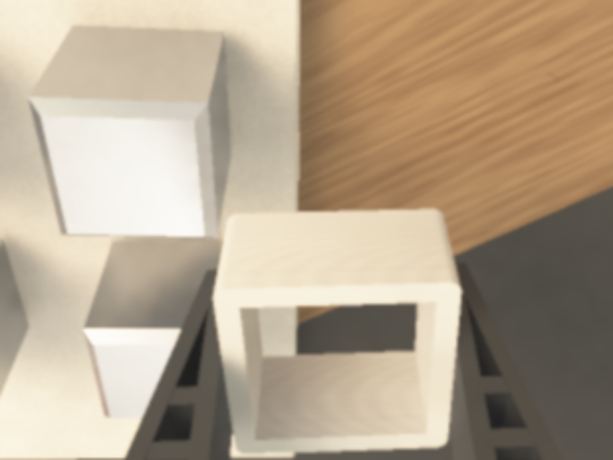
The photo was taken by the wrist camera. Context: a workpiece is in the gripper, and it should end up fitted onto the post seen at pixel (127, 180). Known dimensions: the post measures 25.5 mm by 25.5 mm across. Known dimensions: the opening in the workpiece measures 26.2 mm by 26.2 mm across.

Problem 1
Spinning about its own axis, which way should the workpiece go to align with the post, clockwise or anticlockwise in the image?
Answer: It should go clockwise.

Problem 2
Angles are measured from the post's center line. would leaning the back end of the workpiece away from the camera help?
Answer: yes

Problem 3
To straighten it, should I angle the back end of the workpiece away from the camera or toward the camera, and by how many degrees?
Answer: Away from the camera, 4 degrees

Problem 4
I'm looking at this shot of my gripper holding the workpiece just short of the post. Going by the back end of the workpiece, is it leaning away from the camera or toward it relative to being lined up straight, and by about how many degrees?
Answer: Toward the camera, 4°

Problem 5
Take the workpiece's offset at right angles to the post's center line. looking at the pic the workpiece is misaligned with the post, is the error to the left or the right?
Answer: to the right

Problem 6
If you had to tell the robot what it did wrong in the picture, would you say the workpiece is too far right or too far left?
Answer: I'd say it's too far right.

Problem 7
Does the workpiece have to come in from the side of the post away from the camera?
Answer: Yes

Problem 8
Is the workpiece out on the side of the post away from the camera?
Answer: Yes

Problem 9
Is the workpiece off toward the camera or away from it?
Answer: away
